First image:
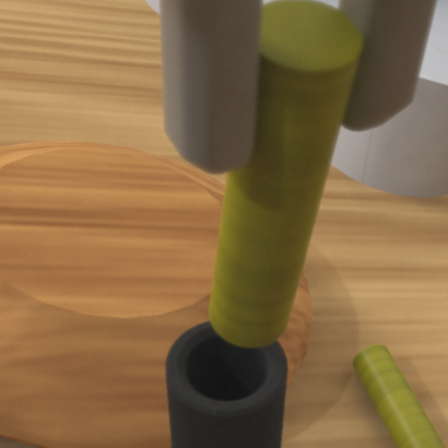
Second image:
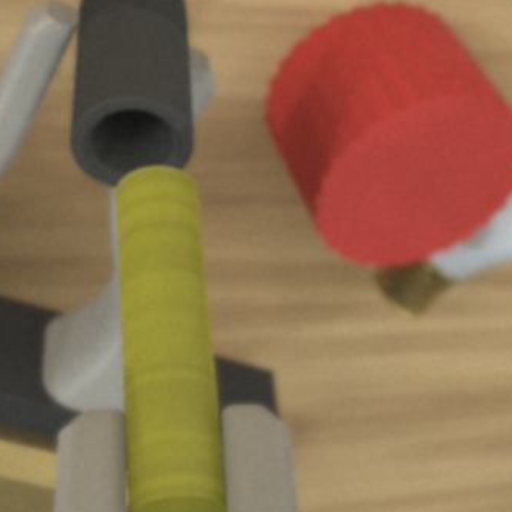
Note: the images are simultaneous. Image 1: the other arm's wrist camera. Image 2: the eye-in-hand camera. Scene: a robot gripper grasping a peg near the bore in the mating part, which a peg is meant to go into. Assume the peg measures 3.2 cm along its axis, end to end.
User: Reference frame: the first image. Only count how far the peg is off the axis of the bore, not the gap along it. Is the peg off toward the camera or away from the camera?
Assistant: away from the camera
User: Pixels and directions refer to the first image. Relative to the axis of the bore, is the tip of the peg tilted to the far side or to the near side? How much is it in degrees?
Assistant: Far side, 6°
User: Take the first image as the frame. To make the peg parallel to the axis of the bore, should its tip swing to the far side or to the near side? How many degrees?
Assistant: Near side, 6°
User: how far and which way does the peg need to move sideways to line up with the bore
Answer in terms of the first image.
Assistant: 2 mm left
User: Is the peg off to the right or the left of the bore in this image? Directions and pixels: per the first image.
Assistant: The right
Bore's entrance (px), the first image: (226, 362)
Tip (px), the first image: (248, 313)
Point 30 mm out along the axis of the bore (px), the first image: (226, 115)
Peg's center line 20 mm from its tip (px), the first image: (278, 164)
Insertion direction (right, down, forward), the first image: [0.00, 0.70, 0.72]
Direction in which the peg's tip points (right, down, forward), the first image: [-0.09, 0.61, 0.78]
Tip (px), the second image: (156, 192)
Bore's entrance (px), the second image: (132, 146)
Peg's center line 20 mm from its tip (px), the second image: (169, 378)
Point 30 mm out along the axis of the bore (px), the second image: (131, 395)
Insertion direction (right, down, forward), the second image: [-0.01, -0.64, 0.76]
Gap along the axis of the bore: 6 mm
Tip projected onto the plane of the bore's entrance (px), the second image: (155, 147)
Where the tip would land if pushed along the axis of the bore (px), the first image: (247, 356)
